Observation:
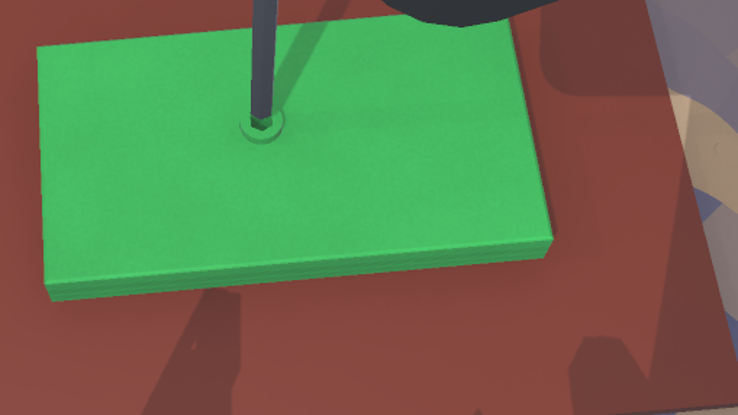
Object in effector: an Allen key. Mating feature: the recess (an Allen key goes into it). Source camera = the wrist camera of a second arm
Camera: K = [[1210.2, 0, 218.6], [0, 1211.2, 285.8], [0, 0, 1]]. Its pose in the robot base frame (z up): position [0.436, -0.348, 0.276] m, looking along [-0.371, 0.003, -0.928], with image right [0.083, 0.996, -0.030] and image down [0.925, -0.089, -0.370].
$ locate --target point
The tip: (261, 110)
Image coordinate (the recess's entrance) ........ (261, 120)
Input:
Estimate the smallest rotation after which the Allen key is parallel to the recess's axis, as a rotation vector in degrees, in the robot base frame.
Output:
[1, 0, 0]
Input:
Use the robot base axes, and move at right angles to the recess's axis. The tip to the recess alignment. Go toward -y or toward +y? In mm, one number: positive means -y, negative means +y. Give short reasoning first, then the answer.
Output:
Move to the right ≈ 0.0 mm, along [0.10, 0.99, 0.00]
Move away from the viewer ≈ 0.0 mm, along [-0.99, 0.10, 0.00]
y: 0.0 × 0.99 + 0.0 × 0.1 = 0.0 mm
Answer: 0.0
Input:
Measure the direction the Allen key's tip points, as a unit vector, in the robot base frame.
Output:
[0.00, -0.02, -1.00]
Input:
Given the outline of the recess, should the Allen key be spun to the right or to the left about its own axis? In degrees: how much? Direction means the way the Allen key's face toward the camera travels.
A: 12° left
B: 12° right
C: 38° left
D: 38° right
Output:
B
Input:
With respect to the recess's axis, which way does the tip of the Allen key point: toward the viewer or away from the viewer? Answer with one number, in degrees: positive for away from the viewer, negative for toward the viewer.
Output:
0
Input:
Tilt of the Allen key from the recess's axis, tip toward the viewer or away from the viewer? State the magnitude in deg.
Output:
0°
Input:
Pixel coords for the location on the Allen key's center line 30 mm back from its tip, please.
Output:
(264, 22)
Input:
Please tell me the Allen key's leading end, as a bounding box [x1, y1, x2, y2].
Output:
[250, 100, 272, 120]
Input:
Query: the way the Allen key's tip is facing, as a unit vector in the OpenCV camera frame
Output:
[0.01, 0.37, 0.93]
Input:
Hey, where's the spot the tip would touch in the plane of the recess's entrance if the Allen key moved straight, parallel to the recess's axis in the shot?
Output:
(261, 120)
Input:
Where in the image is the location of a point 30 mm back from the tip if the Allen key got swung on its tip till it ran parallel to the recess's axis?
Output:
(261, 23)
